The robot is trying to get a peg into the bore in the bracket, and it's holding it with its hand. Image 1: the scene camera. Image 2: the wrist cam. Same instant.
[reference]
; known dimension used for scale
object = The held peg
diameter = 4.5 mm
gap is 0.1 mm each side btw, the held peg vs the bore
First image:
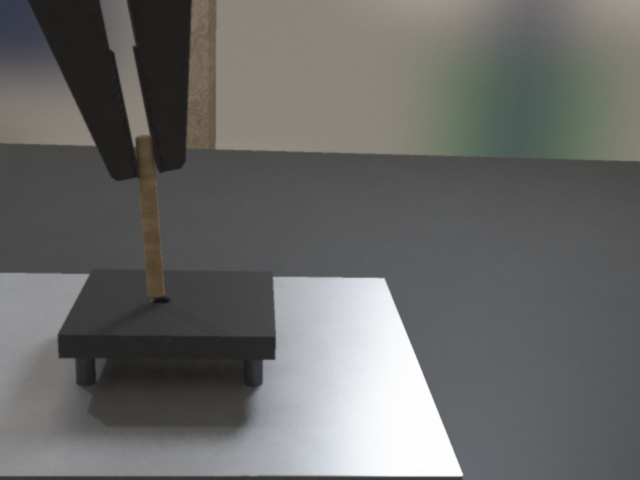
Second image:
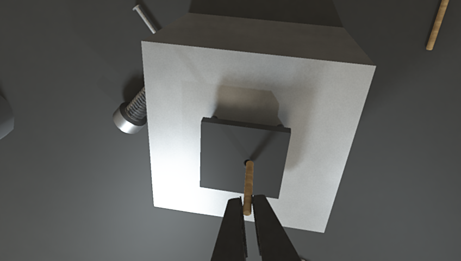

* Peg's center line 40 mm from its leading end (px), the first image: (145, 152)
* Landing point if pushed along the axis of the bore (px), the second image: (250, 161)
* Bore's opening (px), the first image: (161, 299)
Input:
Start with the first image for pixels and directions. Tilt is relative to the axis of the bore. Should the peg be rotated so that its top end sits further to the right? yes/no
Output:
yes
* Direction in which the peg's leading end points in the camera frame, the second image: [0.09, -0.47, 0.88]
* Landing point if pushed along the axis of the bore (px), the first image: (156, 301)
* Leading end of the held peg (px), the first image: (156, 295)
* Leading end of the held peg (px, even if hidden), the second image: (249, 163)
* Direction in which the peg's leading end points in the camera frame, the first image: [0.02, 0.95, 0.32]
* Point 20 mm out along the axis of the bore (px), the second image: (244, 183)
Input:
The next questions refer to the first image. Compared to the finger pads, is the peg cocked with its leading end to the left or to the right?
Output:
Left
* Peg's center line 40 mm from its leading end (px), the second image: (247, 207)
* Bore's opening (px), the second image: (248, 163)
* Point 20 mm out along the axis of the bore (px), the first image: (160, 229)
